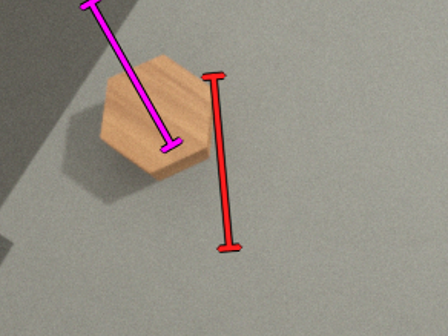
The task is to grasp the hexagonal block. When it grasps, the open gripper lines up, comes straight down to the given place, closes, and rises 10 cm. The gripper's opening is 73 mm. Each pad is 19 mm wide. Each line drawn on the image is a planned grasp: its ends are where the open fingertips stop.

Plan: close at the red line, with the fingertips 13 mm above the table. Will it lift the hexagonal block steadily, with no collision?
No.
